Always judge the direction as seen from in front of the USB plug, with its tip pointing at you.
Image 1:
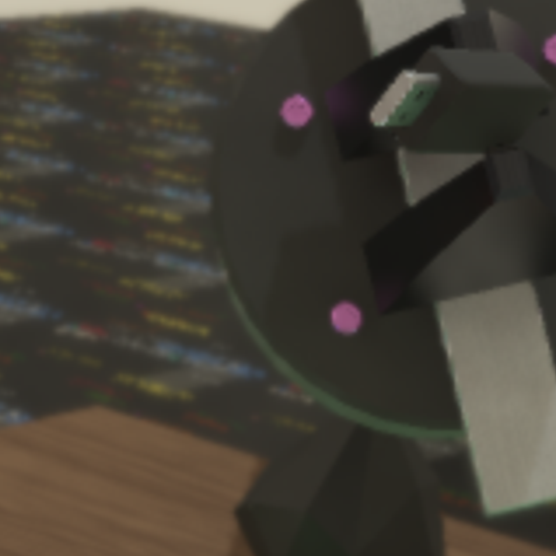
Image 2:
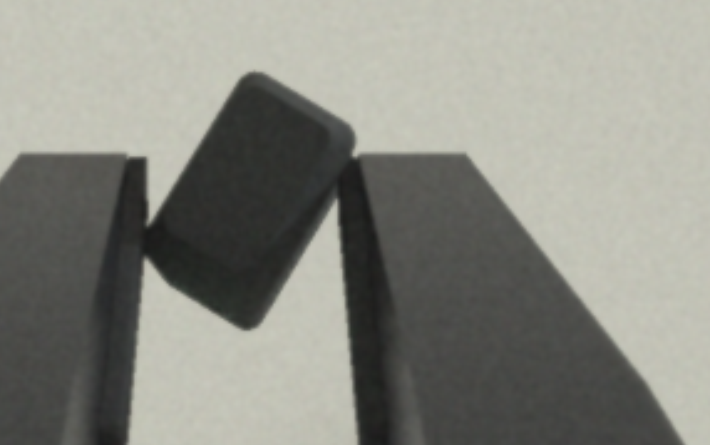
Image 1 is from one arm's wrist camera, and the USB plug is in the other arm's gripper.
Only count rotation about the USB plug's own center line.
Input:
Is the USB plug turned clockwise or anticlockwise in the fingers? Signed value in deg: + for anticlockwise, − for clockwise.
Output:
31
